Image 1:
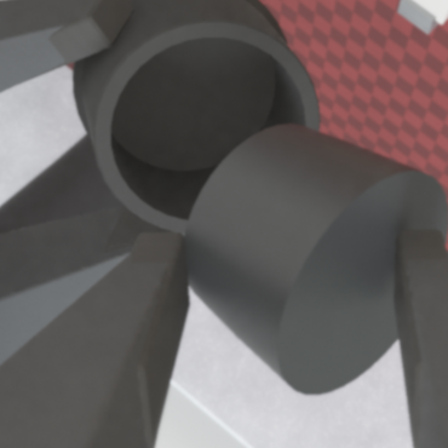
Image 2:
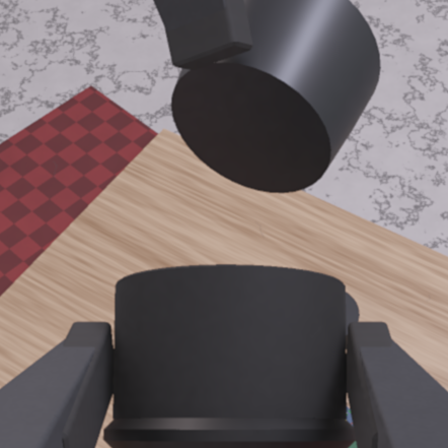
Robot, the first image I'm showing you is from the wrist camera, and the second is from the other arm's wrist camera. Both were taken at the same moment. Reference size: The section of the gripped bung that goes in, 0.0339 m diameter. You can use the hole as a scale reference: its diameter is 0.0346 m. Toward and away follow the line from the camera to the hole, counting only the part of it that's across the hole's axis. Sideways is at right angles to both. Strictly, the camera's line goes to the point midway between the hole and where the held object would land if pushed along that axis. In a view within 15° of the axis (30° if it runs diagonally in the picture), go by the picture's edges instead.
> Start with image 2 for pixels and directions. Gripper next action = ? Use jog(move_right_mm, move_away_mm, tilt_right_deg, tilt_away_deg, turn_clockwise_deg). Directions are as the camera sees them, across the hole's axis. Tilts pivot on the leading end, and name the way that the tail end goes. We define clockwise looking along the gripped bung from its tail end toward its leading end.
jog(-3.3, -0.6, -21, -22, 0)
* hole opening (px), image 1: [210, 133]
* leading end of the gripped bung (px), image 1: [261, 218]
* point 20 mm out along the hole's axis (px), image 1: [234, 182]
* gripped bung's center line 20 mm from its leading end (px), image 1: [356, 279]
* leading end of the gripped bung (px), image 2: [249, 133]
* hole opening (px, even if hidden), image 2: [231, 286]
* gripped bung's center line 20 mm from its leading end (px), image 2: [287, 60]
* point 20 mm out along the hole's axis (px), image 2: [231, 176]
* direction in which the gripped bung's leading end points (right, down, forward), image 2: [-0.35, 0.82, -0.45]
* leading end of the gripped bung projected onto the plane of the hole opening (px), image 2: [249, 287]
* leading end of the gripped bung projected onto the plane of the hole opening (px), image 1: [223, 145]
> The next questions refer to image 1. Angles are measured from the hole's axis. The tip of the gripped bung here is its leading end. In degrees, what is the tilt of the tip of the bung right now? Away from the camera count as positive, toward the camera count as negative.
-18.9°
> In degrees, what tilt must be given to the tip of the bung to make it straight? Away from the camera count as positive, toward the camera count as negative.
+18.9°
